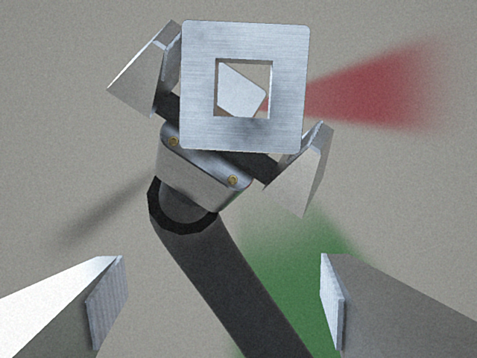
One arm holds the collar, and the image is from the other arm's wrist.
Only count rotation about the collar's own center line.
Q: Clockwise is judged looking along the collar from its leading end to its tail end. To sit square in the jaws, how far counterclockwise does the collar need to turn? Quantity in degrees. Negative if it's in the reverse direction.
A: -30
